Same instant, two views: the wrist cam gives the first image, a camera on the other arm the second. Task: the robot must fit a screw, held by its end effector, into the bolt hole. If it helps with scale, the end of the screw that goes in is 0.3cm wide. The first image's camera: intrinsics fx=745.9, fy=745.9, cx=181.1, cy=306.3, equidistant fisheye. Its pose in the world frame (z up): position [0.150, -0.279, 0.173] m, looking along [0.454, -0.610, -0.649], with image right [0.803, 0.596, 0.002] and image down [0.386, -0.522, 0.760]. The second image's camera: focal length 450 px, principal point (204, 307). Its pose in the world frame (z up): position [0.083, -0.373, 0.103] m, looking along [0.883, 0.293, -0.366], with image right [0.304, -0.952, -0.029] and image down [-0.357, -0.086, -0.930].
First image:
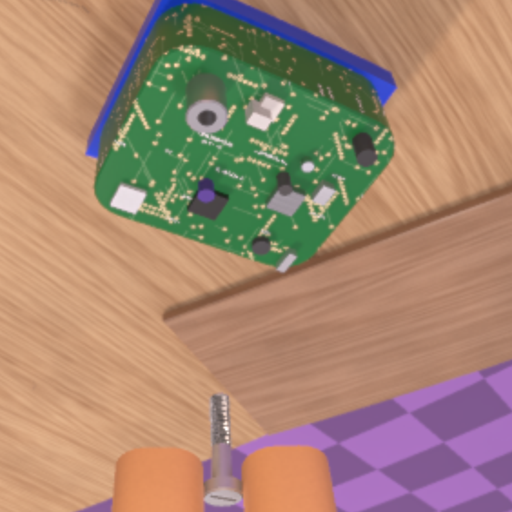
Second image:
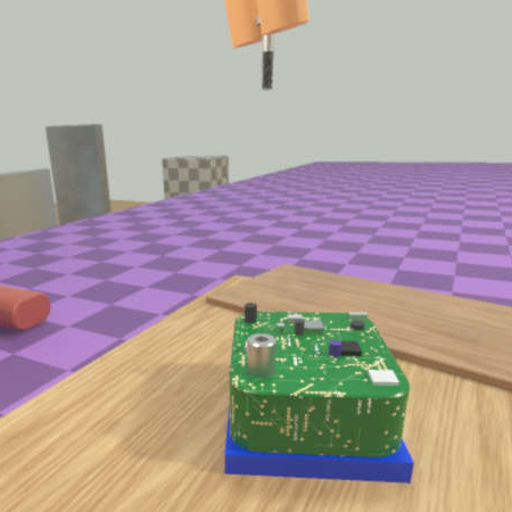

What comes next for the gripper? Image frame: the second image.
It's lined up and straight, so push it straight in.
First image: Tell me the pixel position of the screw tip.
(219, 398)
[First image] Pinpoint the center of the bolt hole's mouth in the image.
(207, 118)
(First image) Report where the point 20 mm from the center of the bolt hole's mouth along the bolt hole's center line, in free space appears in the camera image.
(209, 177)
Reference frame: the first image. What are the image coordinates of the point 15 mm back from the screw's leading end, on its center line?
(222, 489)
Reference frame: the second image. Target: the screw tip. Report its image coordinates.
(267, 89)
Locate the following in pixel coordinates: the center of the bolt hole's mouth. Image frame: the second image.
(261, 339)
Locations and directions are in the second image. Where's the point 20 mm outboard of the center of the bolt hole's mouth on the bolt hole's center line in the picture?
(262, 278)
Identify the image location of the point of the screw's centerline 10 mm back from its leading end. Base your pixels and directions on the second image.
(268, 45)
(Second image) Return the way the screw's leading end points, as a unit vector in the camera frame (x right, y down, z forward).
[0.02, 0.93, 0.36]
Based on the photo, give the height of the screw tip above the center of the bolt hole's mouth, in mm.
71 mm
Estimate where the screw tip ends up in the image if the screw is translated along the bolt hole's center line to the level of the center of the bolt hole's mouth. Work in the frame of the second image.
(262, 339)
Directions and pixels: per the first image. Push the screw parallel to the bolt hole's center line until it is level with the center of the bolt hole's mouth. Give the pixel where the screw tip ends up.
(207, 118)
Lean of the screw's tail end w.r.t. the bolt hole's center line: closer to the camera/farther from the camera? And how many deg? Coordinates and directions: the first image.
Farther, 0.6°
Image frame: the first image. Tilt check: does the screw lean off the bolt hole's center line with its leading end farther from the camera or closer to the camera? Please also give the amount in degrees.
Closer, 0.6°
